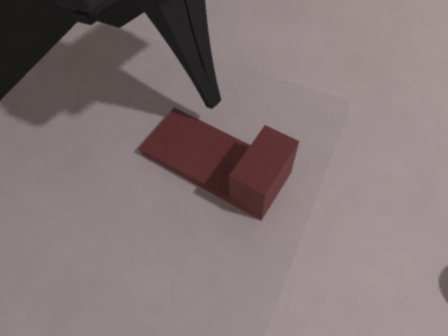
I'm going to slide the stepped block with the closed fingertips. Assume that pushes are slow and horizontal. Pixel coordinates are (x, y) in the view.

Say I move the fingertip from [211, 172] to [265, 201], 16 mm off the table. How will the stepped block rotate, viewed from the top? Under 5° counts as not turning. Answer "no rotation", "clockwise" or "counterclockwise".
counterclockwise
